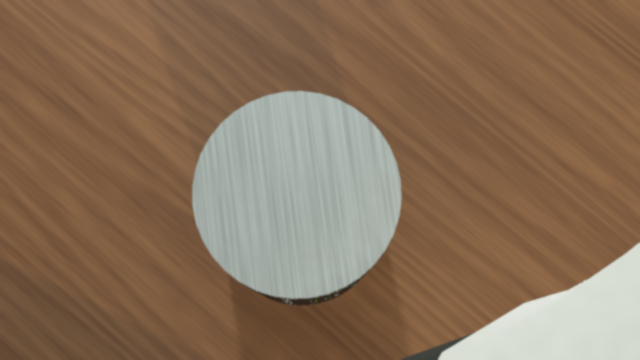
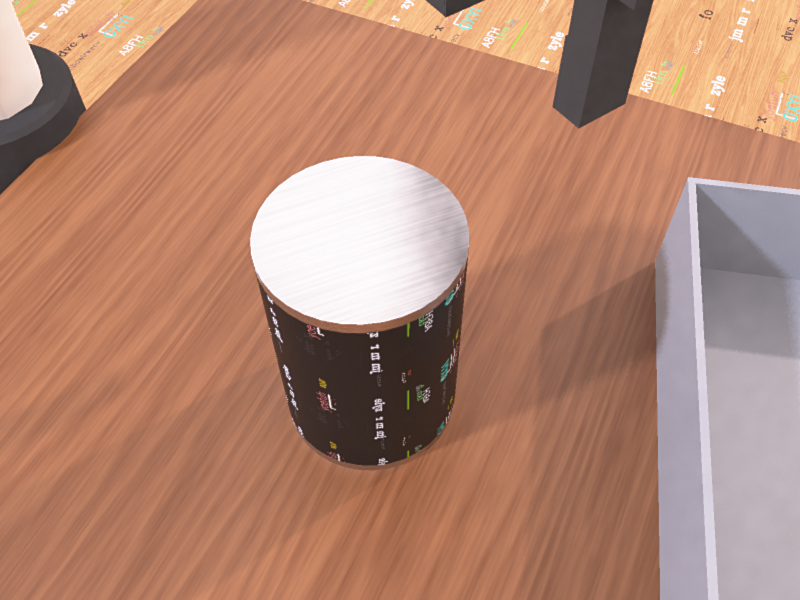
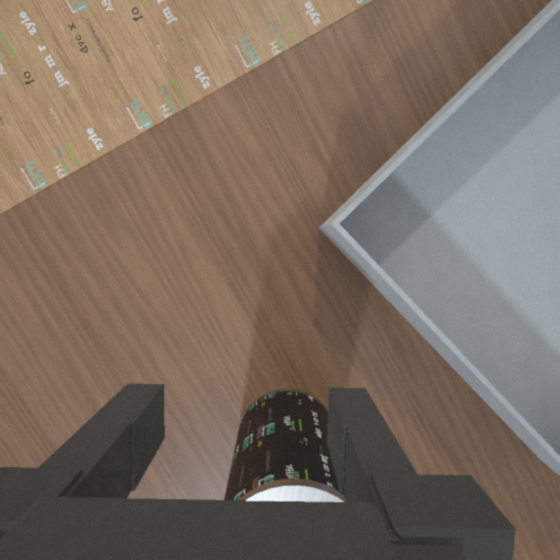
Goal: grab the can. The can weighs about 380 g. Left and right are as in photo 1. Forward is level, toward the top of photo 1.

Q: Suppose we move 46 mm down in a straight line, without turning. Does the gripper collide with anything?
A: No.
